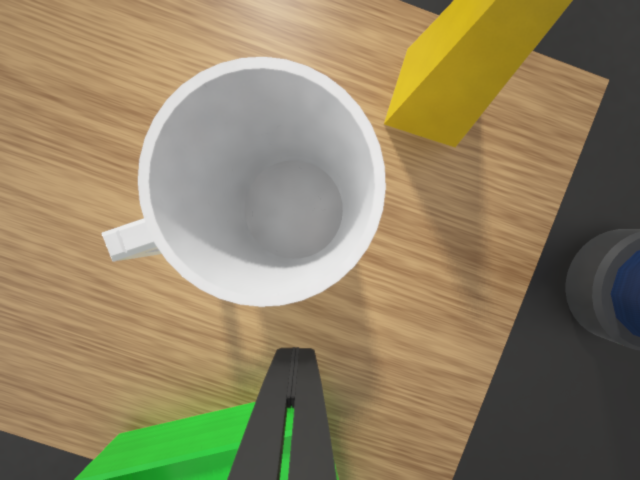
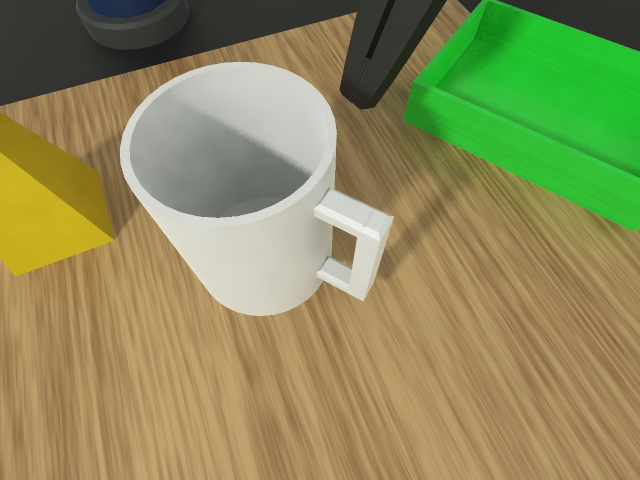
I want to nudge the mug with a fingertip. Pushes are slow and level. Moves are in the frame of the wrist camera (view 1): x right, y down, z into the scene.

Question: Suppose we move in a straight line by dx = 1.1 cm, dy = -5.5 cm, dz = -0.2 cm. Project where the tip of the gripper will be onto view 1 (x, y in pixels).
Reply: (318, 245)

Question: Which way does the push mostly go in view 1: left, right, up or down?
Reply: up

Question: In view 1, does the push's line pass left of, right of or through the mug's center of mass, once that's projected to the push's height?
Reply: Right of it

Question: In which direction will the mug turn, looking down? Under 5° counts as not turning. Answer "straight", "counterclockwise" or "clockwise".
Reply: counterclockwise

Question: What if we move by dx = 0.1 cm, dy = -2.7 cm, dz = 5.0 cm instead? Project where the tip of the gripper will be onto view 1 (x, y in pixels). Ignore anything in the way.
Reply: (305, 281)

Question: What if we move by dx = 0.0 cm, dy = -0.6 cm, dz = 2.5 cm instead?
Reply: (300, 322)
